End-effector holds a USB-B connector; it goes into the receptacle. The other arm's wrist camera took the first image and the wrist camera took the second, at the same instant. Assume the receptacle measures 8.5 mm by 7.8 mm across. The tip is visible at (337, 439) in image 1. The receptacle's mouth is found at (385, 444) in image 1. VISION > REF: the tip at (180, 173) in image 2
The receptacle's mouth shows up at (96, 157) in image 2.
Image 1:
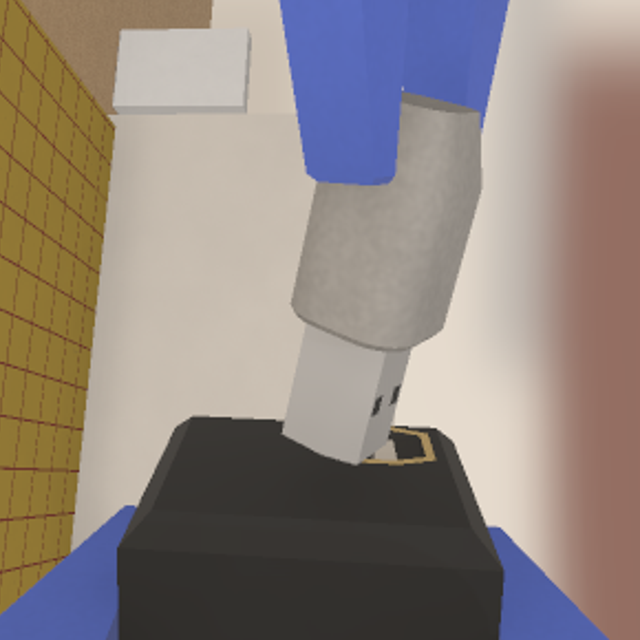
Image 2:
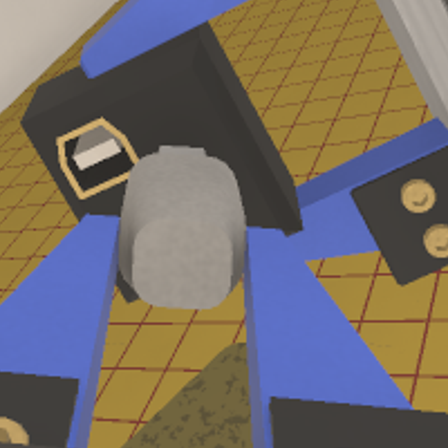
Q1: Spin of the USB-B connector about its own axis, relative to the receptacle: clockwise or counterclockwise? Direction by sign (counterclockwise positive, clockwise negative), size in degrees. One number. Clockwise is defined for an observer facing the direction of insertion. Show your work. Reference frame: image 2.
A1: Across its tip, its midline runs from (150, 171) to (211, 175)
Matched to the receptacle, that would run from (153, 187) to (207, 160)
So it's rolled about 30° clockwise
Answer: -30

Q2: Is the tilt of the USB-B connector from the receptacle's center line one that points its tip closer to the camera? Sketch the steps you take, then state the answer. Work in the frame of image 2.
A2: If it were straight, the USB-B connector would be seen about 28° from end-on
It's seen about 16° from end-on
Its tail end leans 28 - 16 = 12° closer to the camera, so its tip points farther from the camera
Answer: No

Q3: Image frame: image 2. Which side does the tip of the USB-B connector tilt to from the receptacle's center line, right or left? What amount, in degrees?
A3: 0°

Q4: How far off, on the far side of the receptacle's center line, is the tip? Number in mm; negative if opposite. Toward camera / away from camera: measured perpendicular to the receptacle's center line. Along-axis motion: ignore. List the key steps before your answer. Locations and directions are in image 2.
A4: Image 2: tip at (180, 173), receptacle at (96, 157)
Image 1: tip at (337, 439), receptacle at (385, 444)
Let g be the gap along the axis, d the offset away from image 2's camera, and s the offset to the right in image 2
s ≈ 11.6 mm
In image 2 it looks -0.8 mm out along the axis: 0.46 g + 0.88 d - 0.09 s = -0.8
In image 1 it looks 0.1 mm out along the axis: 0.93 g + 0.19 d - 0.31 s = 0.1
Solving: g = 4.4 mm, d = -2.0 mm
Answer: -2.0
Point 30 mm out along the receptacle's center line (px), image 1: (400, 155)
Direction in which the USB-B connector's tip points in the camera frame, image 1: [-0.19, 0.93, 0.31]
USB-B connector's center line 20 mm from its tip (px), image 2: (181, 224)
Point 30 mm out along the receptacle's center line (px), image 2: (59, 289)
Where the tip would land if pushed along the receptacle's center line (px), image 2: (181, 158)
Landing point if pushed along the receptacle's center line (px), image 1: (335, 484)
